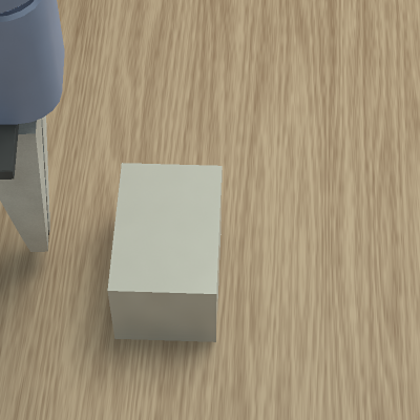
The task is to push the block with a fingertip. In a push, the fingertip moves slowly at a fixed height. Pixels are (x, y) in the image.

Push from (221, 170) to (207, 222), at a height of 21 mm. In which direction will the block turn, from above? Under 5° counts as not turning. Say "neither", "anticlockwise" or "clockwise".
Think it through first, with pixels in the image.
In the image, it goes mostly down.
The center of mass is at (168, 251).
The push's line passes right of the center of mass.
Pushing down, right of the center of mass, turns it clockwise.
Answer: clockwise
